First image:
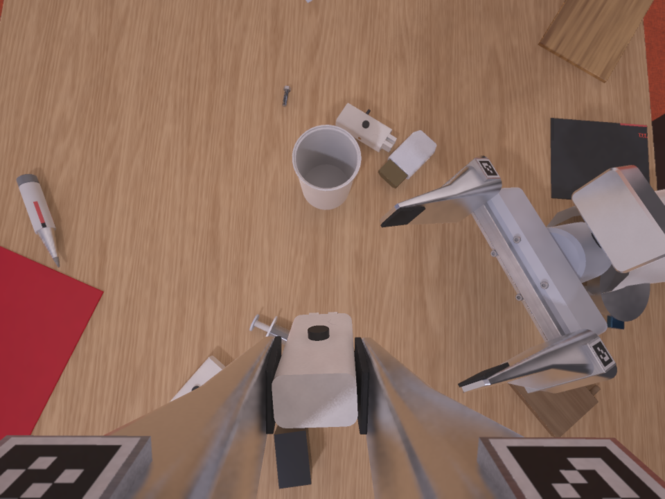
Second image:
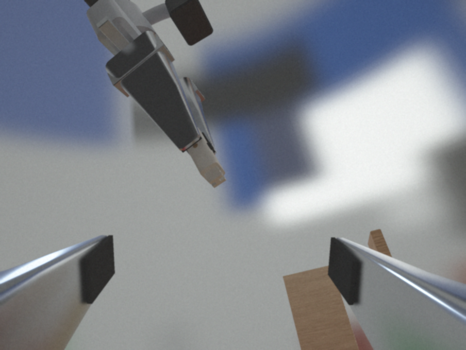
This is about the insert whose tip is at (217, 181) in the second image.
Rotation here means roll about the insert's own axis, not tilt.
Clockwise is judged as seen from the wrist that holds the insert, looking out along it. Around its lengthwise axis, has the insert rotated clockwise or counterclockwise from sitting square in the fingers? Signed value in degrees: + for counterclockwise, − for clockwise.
4
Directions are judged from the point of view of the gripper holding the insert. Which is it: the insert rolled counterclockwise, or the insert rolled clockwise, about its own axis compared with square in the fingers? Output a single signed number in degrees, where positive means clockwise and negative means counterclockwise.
-4
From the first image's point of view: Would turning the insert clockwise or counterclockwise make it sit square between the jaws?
clockwise
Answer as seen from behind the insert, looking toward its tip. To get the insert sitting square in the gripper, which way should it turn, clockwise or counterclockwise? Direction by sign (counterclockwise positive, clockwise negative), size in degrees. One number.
-4
